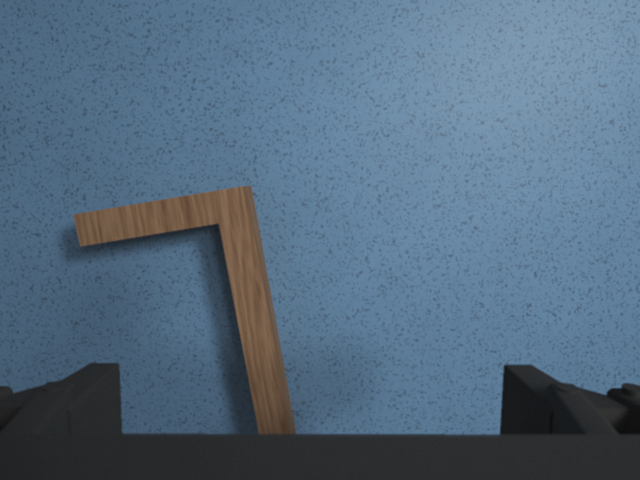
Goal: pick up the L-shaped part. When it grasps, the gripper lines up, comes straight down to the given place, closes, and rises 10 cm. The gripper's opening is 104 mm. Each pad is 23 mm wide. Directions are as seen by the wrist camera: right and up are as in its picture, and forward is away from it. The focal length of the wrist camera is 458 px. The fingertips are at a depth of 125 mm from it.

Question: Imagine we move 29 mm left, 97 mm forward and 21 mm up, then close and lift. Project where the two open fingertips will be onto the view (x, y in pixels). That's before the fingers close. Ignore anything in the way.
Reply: (148, 287) and (363, 289)

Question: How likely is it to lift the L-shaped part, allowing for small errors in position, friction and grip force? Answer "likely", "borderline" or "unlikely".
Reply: likely
